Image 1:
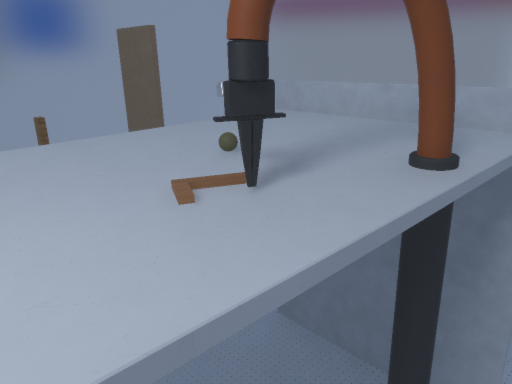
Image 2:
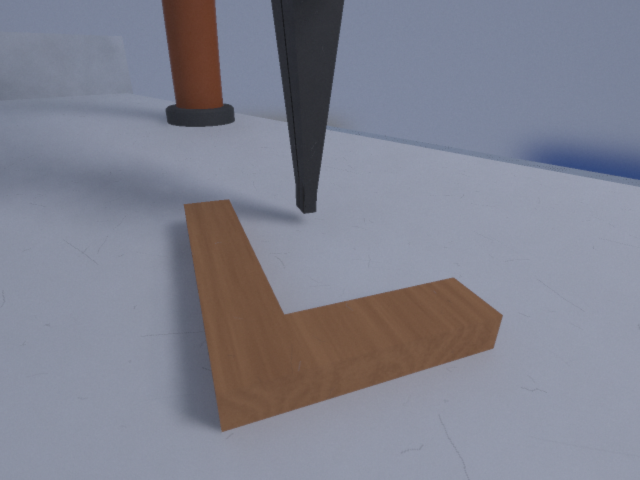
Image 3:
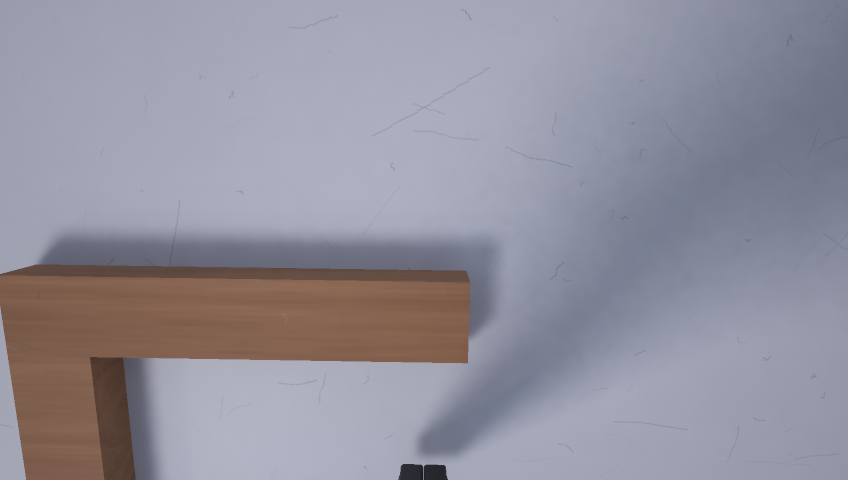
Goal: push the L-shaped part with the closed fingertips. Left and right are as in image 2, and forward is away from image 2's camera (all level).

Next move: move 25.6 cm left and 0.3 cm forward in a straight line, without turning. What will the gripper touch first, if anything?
The L-shaped part
